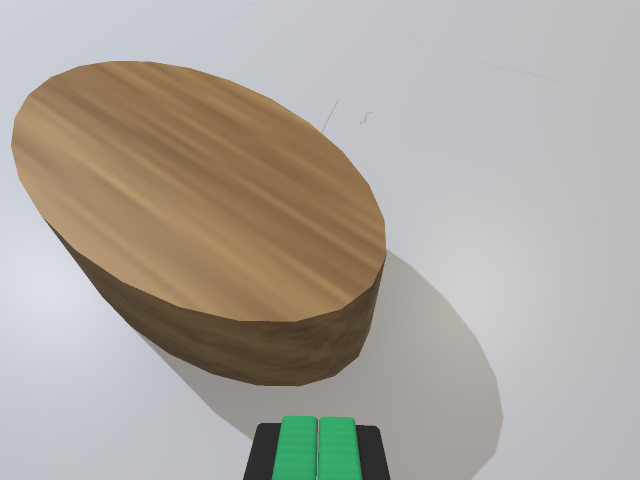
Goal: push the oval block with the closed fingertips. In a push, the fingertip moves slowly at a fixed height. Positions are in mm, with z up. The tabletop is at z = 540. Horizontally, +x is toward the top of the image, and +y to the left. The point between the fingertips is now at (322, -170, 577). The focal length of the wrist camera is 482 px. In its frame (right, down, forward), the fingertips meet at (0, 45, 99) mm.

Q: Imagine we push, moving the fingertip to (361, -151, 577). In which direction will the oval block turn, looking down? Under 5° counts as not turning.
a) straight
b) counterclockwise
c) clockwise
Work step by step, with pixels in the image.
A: The push goes from (317, 459) to (243, 294).
In the image, it goes mostly up.
The center of mass is at (200, 213). Projected to the push's height, it's at (190, 181).
The push's line passes through the center of mass.
Pushing up, through the center of mass, slides it with almost no turn.
Answer: a

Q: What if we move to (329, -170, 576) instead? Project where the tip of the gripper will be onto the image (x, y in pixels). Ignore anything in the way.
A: (317, 427)

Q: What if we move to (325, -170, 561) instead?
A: (317, 459)

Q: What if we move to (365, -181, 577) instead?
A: (361, 279)

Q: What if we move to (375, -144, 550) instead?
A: (235, 295)

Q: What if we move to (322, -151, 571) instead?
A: (229, 469)

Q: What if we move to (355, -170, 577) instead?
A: (317, 316)
